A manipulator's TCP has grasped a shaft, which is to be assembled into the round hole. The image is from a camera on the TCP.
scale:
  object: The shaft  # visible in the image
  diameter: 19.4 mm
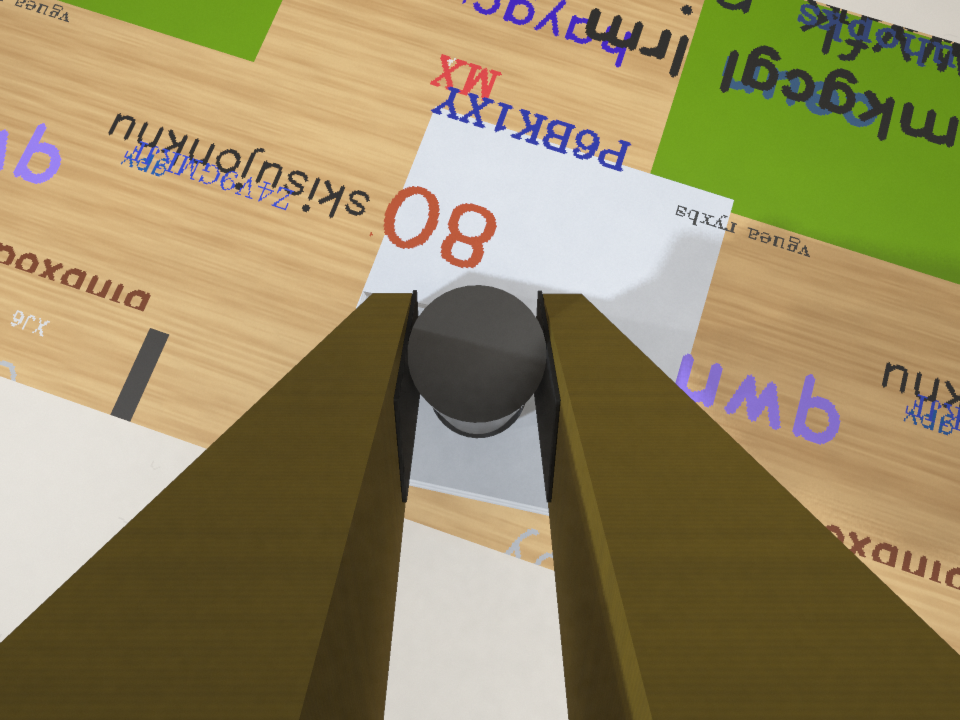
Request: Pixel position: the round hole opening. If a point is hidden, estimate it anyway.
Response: (478, 388)
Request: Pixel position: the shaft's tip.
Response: (477, 392)
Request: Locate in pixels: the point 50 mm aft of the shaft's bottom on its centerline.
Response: (477, 366)
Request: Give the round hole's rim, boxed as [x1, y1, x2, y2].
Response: [429, 341, 527, 438]
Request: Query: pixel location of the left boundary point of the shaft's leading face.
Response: (436, 392)
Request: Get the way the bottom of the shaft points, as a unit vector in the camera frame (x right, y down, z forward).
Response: [-0.01, 0.13, 0.99]
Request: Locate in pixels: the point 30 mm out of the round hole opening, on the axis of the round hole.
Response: (478, 364)
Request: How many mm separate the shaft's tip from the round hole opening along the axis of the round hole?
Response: Unclear when looking along the axis: probably 0 to 5 mm. A look from the side would settle it.
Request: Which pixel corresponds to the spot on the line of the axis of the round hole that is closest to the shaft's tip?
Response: (478, 387)
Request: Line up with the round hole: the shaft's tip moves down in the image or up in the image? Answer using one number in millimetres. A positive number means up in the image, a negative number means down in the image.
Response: 1.3
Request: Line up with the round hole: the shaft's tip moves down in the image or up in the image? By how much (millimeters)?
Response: Up, 1.3 mm
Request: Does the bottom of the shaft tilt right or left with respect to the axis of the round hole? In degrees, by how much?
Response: Right, 0.2 degrees
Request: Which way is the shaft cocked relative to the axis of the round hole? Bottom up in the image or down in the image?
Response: Up
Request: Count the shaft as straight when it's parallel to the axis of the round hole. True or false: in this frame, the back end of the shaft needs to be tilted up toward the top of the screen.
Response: True
